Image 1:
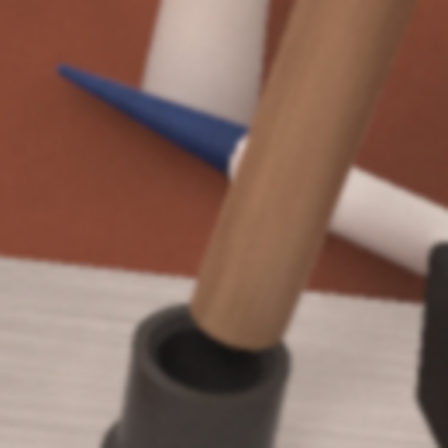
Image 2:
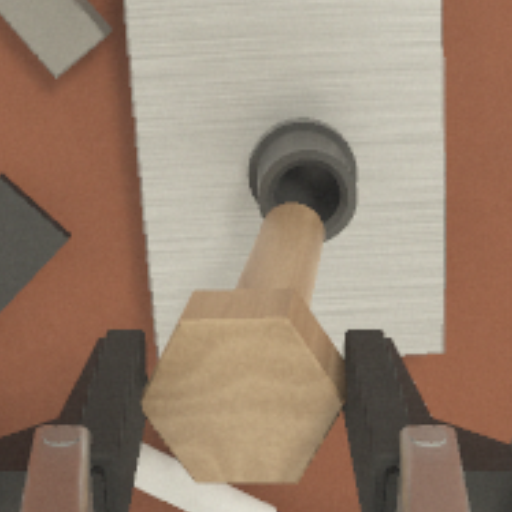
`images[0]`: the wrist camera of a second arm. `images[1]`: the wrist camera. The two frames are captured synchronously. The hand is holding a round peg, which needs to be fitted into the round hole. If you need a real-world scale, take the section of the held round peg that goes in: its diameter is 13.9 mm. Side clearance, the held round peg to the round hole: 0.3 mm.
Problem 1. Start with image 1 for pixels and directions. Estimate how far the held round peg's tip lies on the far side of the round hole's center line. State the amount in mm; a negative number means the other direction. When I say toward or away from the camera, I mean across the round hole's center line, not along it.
8
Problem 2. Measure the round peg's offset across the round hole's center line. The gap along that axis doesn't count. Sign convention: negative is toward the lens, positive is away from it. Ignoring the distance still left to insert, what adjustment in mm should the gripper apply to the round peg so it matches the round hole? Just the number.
-8
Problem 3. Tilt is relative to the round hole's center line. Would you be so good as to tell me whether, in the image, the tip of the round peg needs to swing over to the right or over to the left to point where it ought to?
It needs to swing 8° over to the right.
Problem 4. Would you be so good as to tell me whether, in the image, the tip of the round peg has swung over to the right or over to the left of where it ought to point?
It has swung 8° over to the left.
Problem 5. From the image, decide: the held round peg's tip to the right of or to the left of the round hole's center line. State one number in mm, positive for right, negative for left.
3
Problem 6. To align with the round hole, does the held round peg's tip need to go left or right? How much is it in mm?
Left, 3 mm
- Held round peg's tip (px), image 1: [238, 314]
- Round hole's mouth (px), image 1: [211, 352]
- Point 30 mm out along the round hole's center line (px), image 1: [245, 167]
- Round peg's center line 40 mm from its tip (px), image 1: [327, 76]
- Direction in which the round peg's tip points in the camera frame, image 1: [-0.20, 0.79, 0.58]
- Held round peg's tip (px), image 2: [292, 233]
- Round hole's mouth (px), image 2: [307, 198]
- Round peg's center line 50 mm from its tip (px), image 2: [267, 316]
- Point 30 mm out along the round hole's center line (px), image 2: [316, 241]
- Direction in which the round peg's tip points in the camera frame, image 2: [0.13, -0.34, 0.93]
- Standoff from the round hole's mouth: 1 mm
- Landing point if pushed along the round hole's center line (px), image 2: [292, 232]
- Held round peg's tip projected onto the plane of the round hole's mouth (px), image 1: [237, 320]
